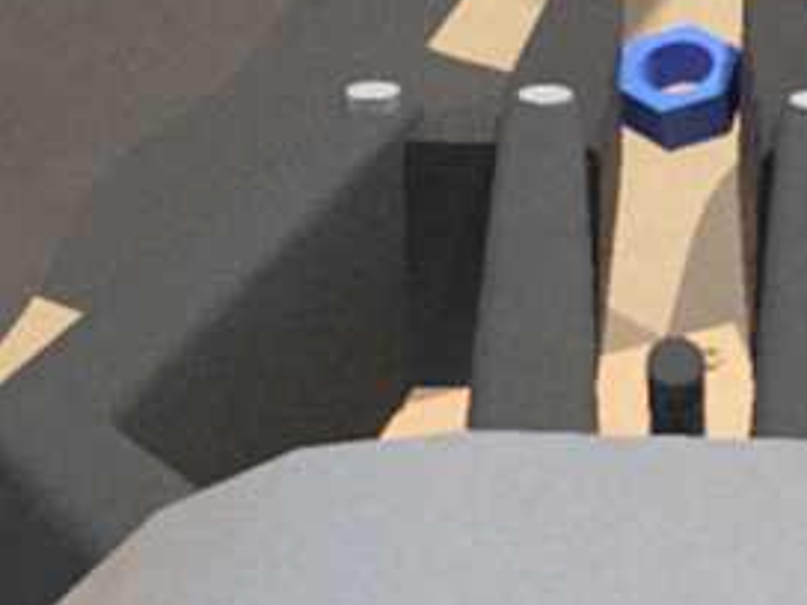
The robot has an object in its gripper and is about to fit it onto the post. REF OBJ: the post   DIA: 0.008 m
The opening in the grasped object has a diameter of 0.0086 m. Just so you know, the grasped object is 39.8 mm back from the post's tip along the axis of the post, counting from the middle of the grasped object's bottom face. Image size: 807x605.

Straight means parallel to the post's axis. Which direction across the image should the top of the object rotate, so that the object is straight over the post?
Right
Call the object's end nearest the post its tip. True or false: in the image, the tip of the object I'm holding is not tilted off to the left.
True
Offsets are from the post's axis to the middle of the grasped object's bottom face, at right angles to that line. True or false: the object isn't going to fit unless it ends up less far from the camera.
True
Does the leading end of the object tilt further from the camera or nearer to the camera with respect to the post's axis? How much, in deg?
nearer, 4°
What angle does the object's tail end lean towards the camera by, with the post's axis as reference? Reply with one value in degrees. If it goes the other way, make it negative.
-4
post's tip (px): (675, 359)
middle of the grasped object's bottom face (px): (684, 109)
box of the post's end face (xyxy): [645, 335, 705, 385]
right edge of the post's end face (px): (705, 359)
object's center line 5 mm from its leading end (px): (678, 77)
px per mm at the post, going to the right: 7.8
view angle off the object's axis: 47°
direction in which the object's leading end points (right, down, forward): [0.15, 0.76, 0.64]
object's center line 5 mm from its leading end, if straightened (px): (683, 79)
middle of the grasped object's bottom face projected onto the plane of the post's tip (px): (688, 317)
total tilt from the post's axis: 7°
